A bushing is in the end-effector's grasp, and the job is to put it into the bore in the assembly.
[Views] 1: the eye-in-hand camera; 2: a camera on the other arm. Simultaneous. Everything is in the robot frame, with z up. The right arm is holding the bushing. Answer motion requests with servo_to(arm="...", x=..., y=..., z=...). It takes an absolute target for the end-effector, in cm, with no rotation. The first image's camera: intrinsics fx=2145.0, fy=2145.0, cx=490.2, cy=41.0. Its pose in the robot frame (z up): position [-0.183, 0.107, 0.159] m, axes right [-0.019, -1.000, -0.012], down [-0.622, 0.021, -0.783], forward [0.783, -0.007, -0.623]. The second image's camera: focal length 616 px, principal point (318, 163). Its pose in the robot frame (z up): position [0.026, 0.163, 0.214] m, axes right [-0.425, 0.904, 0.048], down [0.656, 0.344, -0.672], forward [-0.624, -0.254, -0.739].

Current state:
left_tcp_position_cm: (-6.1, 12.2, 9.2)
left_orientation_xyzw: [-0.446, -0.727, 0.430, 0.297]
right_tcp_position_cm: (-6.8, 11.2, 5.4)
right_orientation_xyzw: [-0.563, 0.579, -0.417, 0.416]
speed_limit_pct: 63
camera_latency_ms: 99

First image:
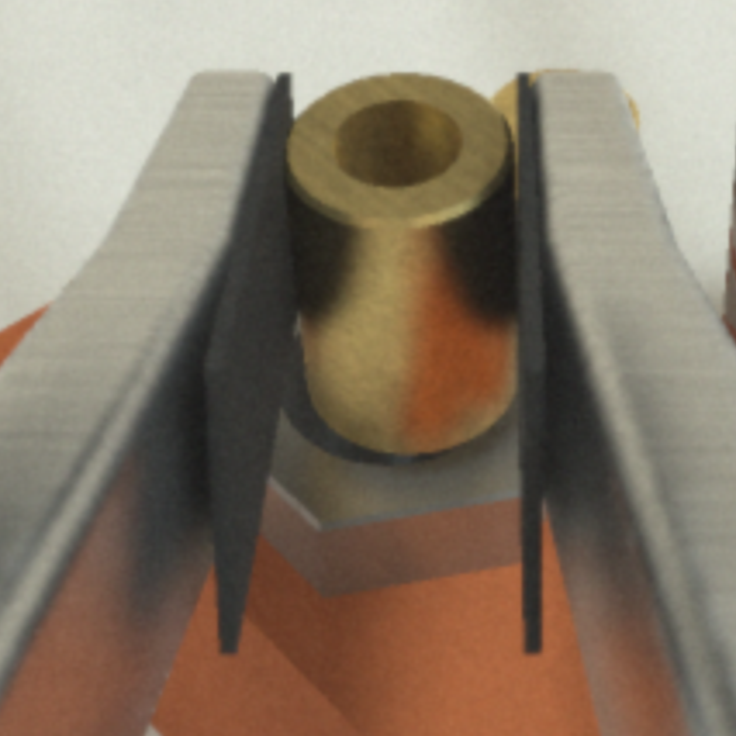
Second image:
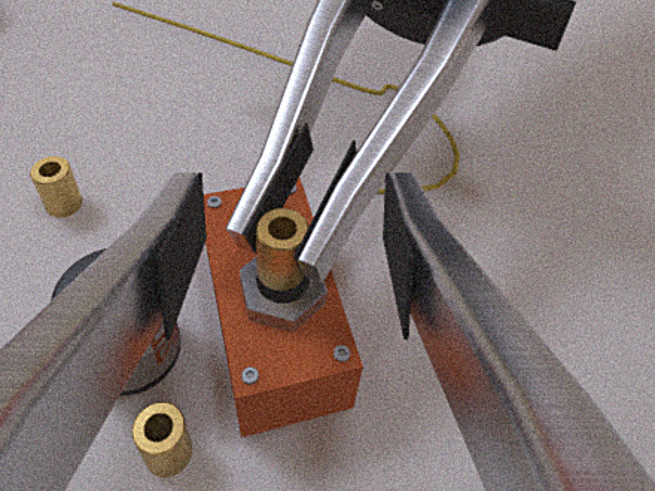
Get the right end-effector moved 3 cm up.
servo_to(arm="right", x=-6.8, y=11.2, z=8.4)
